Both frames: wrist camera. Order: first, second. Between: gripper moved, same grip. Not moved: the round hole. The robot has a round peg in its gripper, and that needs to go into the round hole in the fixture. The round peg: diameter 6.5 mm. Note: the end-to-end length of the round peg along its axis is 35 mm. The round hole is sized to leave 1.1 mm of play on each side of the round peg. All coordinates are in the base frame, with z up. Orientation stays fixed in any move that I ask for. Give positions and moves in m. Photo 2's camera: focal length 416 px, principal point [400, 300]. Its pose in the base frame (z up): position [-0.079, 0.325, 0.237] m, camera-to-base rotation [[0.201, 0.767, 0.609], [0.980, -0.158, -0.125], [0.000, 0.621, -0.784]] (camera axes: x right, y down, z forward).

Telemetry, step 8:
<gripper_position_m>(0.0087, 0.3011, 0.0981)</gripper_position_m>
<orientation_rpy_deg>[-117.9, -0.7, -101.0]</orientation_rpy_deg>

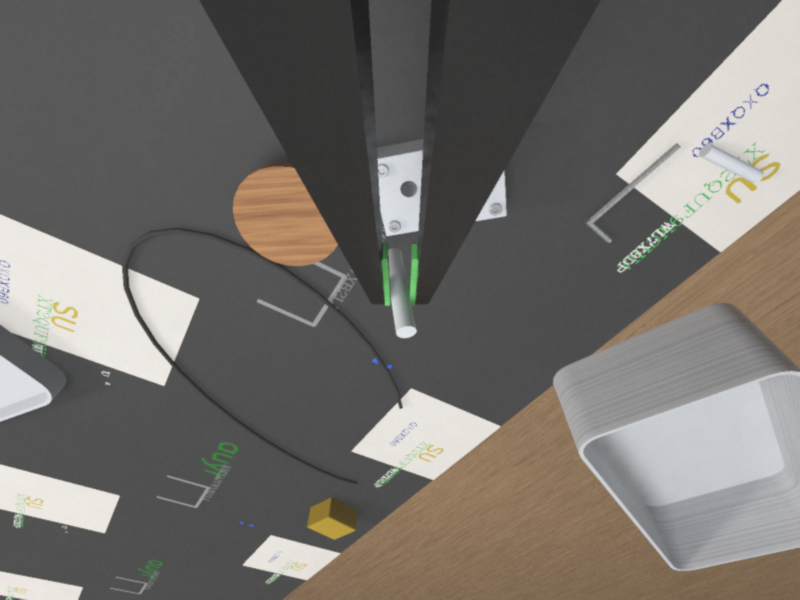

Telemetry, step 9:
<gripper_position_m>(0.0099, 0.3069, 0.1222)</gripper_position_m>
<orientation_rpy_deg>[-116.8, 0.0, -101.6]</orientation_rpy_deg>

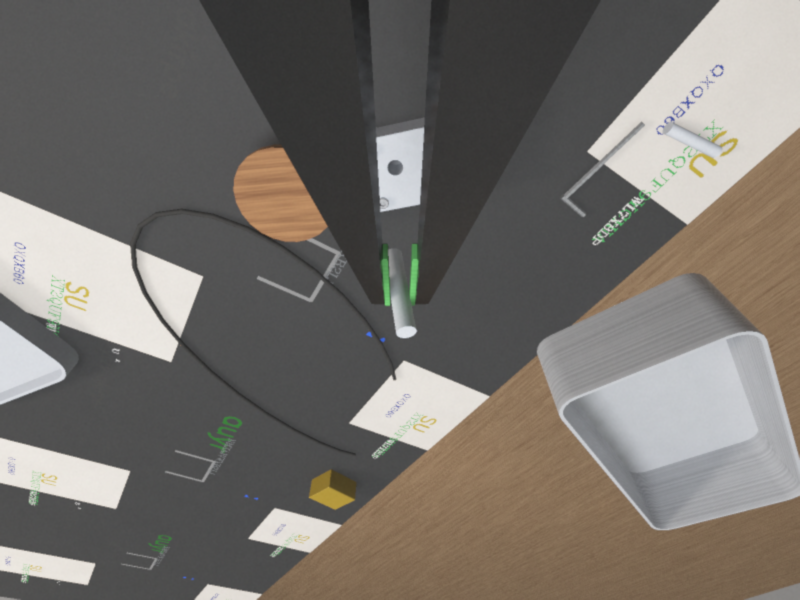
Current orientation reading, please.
[-116.8, 0.0, -101.6]
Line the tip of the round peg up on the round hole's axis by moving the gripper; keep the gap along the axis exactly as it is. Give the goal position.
(0.0102, 0.3069, 0.1222)
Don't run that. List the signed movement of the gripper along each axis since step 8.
(0.0012, 0.0058, 0.0241)
